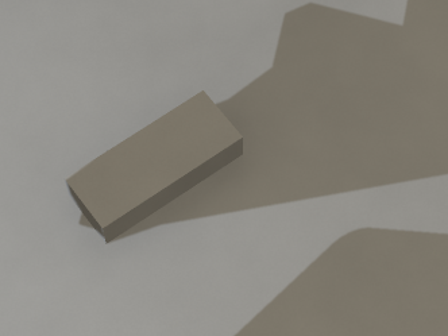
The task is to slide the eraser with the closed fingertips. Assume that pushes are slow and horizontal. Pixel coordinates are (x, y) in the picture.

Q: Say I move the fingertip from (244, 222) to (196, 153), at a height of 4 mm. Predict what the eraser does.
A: It slides, and turns counterclockwise by about 30° (seen from above).
